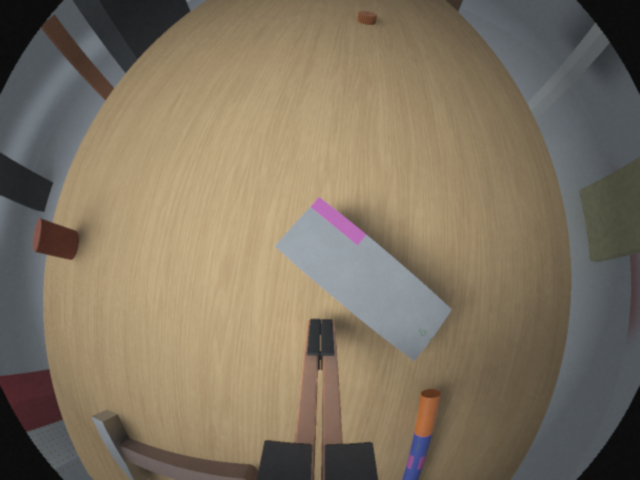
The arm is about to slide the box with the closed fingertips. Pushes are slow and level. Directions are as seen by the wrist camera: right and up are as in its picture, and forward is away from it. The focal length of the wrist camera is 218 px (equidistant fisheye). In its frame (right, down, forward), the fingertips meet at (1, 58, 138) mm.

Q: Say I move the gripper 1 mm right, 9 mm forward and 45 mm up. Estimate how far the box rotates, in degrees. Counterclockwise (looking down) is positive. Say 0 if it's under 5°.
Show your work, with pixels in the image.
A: The push goes from (321, 326) to (323, 260).
In the image, it goes mostly up.
The center of mass is at (364, 282).
The push's line passes left of the center of mass.
Pushing up, left of the center of mass, turns it clockwise.
Answer: -22
